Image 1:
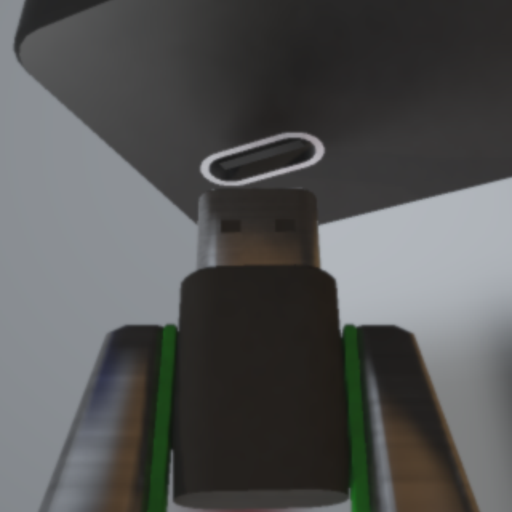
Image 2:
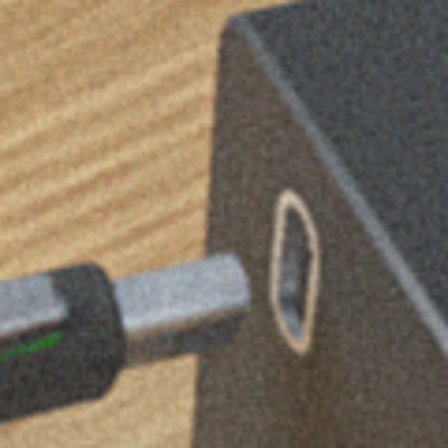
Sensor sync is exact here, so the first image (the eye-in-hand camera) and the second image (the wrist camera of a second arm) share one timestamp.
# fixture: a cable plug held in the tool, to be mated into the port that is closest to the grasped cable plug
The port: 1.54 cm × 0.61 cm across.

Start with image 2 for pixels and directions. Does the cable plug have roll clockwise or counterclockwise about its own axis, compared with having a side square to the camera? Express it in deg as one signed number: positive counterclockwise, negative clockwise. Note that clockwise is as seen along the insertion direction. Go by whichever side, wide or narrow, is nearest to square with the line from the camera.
+14
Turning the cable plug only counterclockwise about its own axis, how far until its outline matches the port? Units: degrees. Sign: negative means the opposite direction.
+26
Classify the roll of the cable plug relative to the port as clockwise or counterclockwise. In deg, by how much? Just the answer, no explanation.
26° clockwise
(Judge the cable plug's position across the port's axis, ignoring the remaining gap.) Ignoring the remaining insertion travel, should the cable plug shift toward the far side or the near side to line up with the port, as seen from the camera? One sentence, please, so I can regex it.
It should shift toward the far side.
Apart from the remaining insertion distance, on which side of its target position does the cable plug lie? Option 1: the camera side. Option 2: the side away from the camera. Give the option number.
1
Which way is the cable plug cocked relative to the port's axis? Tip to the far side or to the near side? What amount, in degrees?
1° to the near side
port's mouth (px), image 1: (261, 160)
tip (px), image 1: (257, 199)
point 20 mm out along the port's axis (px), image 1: (261, 299)
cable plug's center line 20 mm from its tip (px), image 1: (259, 353)
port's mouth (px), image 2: (294, 273)
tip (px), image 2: (227, 300)
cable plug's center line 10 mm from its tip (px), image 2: (118, 326)
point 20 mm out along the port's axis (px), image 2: (79, 329)
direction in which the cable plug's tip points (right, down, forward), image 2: [0.96, -0.21, 0.18]
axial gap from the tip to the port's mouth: 6.7 mm
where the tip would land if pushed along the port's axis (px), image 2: (299, 281)
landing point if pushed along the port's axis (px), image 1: (257, 156)
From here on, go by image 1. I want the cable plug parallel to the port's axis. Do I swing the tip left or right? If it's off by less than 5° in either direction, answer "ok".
ok
